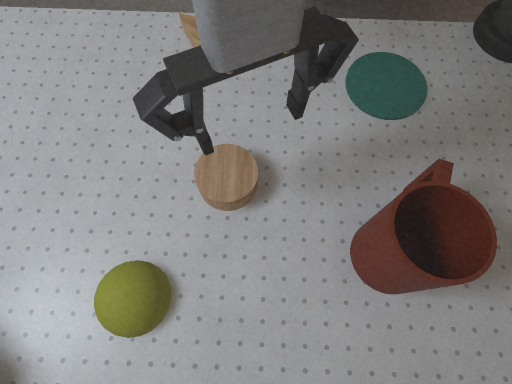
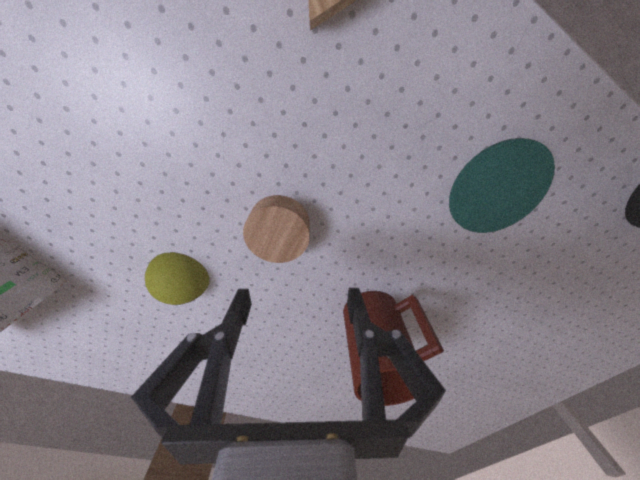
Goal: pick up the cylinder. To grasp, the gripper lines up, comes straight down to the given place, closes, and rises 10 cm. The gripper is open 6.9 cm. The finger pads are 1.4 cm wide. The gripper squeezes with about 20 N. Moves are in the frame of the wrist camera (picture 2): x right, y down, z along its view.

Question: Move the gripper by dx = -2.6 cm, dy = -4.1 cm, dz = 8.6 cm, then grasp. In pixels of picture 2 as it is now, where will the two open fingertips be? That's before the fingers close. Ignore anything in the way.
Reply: [250, 239] and [314, 239]

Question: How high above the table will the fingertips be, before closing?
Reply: 0.6 cm

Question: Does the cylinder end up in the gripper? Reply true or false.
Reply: true

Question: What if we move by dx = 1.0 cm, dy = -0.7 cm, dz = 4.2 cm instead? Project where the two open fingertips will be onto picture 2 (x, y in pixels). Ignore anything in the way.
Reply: [275, 277] and [352, 276]

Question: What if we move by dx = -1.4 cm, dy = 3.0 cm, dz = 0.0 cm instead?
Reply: [230, 339] and [328, 338]

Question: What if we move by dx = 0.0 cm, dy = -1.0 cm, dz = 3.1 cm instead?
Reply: [261, 275] and [343, 275]

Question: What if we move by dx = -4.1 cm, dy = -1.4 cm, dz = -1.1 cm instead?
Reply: [183, 279] and [287, 278]

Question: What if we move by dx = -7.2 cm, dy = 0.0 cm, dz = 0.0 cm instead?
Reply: [149, 296] and [247, 295]

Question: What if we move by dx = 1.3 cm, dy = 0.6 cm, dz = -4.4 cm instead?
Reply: [251, 328] and [381, 327]

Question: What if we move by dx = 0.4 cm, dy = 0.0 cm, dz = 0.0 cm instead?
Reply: [256, 296] and [353, 295]
